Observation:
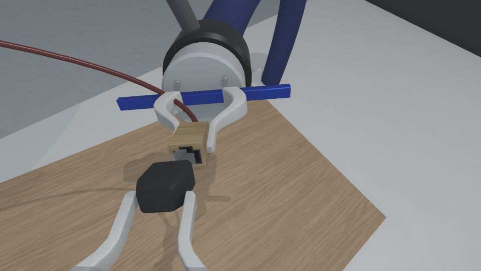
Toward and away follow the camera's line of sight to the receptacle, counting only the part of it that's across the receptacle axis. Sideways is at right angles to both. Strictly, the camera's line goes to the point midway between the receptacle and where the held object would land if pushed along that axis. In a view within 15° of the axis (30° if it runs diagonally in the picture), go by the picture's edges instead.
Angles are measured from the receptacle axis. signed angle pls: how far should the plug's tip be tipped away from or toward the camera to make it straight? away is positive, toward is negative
-7°
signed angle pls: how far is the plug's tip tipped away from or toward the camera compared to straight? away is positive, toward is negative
+7°
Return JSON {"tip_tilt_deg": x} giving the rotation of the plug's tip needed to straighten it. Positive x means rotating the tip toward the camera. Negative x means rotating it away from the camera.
{"tip_tilt_deg": 7}
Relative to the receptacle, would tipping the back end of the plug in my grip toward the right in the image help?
Yes
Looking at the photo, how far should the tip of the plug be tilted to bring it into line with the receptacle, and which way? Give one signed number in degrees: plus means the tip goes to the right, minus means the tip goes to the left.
-6°
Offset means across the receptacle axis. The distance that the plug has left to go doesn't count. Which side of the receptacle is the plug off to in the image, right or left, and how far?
Left, 1.5 mm
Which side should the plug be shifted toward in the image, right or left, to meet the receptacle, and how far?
Right, 1.5 mm
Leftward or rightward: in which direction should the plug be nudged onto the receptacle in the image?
Rightward
